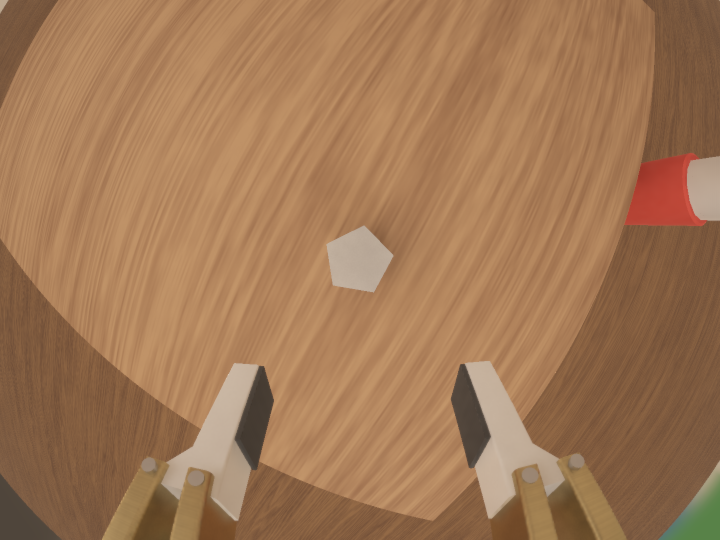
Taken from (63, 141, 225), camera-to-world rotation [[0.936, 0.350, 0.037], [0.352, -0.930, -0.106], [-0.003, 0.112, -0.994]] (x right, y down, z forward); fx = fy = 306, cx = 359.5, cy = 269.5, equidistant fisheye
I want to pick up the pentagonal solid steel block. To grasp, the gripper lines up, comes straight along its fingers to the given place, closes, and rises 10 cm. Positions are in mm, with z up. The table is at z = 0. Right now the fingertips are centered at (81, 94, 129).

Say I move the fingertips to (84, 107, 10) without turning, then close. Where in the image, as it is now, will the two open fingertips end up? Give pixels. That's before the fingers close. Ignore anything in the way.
(326, 292) and (418, 291)

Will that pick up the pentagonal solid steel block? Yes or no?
No
